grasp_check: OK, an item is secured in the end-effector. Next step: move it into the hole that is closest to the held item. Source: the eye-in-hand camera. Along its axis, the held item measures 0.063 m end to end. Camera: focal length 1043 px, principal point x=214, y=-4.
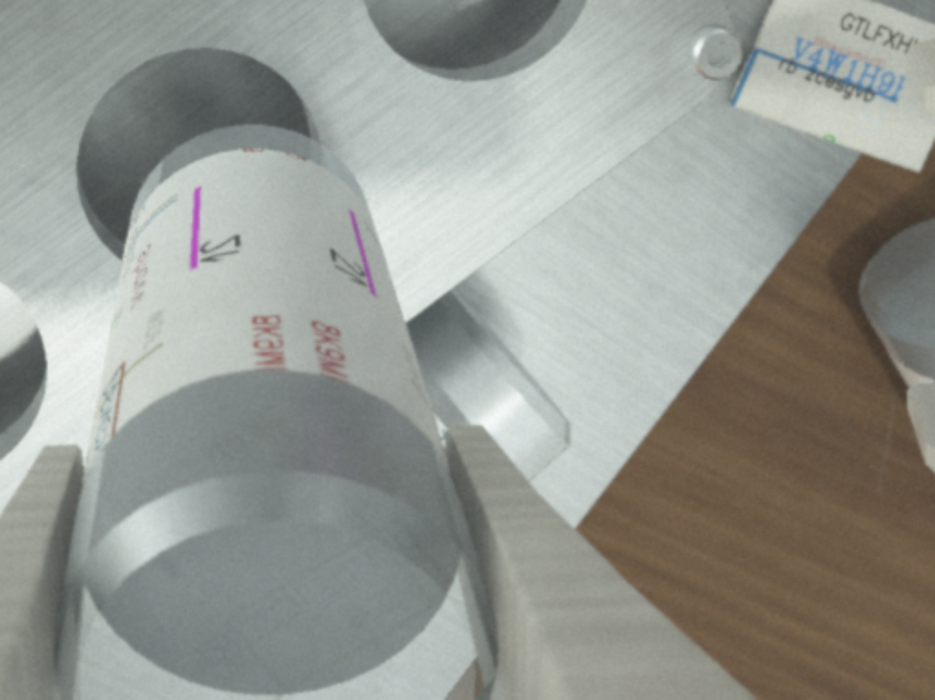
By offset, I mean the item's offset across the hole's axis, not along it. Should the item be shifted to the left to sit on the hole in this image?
Yes
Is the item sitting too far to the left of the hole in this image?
No
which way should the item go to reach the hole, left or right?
left
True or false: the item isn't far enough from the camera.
False
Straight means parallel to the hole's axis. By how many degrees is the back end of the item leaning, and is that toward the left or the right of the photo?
8°, toward the left.
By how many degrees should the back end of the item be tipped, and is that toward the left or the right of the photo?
8°, toward the right.
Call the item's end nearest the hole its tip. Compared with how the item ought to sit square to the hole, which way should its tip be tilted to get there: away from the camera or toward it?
Away from the camera
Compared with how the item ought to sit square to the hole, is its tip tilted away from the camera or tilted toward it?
Toward it
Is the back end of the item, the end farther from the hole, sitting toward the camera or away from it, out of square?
Away from it
